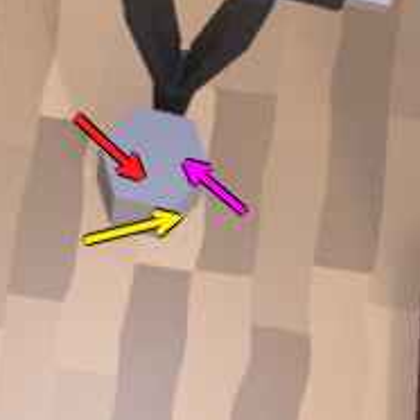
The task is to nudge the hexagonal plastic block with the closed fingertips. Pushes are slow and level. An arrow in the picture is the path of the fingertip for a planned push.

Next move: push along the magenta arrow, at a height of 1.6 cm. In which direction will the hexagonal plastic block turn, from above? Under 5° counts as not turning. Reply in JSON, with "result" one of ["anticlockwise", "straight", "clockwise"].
{"result": "anticlockwise"}
